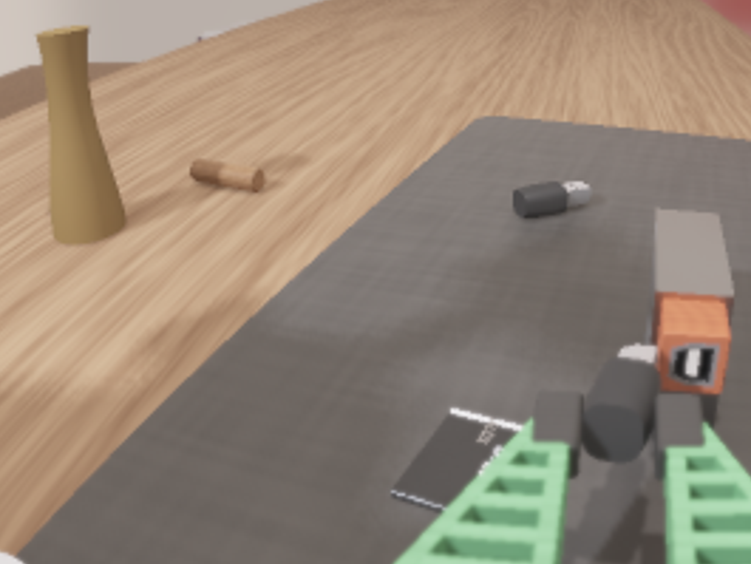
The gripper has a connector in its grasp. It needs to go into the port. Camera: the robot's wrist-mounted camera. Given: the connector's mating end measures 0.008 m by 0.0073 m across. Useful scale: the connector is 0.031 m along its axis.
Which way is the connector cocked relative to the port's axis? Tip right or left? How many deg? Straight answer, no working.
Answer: 7 degrees right

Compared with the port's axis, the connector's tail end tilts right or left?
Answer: Left

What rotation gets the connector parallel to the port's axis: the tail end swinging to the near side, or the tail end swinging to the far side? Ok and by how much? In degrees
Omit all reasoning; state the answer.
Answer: 10 degrees to the far side

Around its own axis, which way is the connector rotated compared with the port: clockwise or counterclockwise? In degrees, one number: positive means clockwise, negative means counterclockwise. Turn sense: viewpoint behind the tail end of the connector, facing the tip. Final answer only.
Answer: -2

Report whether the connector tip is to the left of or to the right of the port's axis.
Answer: Left
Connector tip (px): (638, 362)
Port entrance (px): (693, 364)
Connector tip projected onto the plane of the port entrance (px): (638, 359)
